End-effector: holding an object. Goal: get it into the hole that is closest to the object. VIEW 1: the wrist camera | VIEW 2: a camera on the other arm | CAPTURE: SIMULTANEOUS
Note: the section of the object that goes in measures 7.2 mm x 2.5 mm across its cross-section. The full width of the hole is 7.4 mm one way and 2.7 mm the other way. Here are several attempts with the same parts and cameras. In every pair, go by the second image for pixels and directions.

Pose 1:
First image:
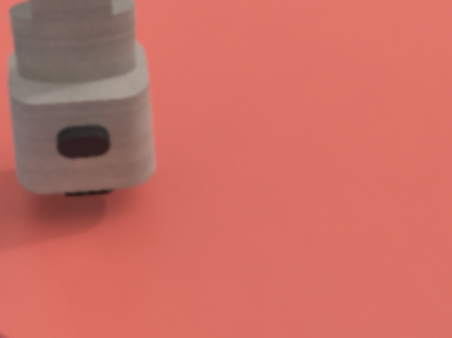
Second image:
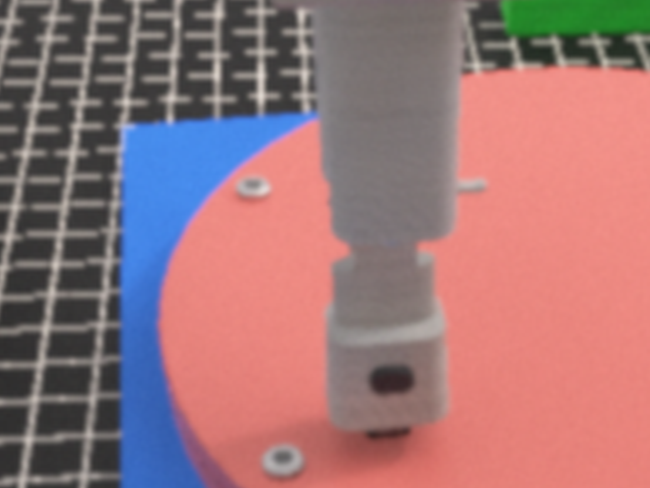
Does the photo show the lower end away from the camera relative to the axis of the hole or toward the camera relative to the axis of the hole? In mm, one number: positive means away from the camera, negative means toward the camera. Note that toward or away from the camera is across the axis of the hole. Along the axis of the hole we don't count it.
-0.1
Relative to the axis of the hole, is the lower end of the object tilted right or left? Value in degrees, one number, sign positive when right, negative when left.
0
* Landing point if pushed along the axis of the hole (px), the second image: (388, 432)

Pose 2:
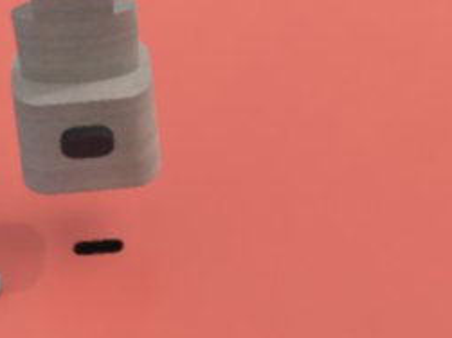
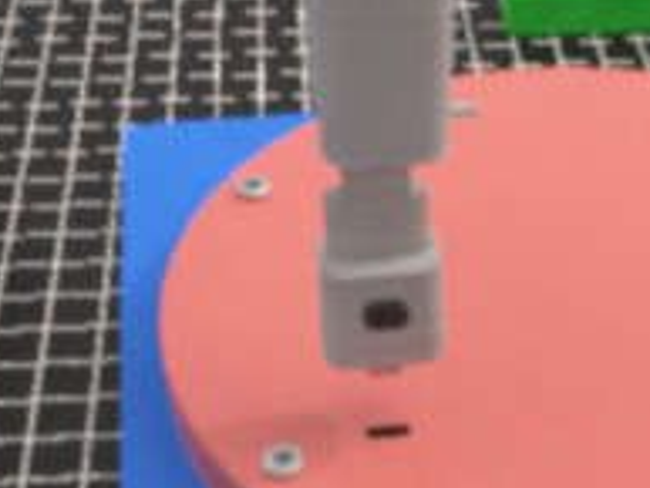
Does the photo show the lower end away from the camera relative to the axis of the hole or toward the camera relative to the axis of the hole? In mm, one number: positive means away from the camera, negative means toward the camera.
3.5
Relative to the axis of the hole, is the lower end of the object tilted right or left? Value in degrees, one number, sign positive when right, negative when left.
1
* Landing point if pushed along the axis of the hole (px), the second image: (386, 417)

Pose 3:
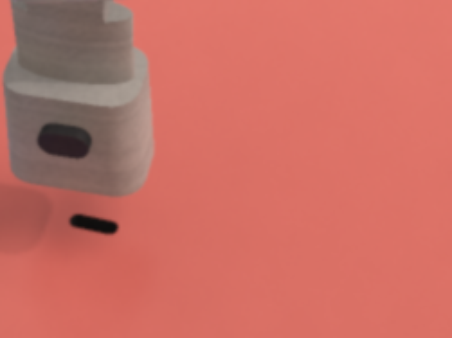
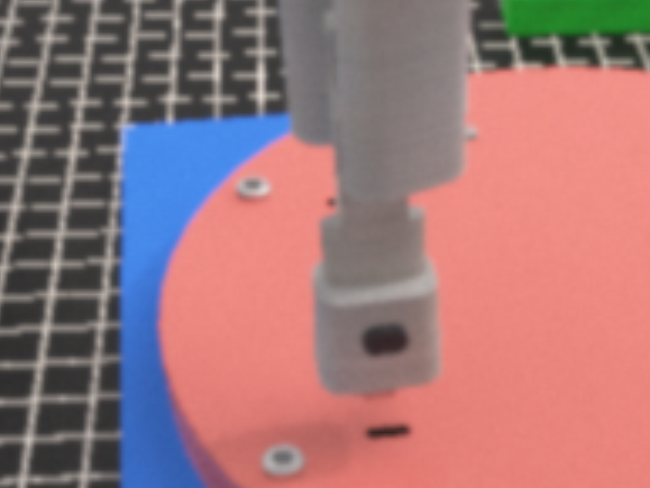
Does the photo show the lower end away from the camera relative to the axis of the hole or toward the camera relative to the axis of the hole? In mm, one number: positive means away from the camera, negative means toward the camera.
0.6
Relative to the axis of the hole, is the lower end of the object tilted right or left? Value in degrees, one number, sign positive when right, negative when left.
0
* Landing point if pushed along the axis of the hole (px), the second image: (380, 429)
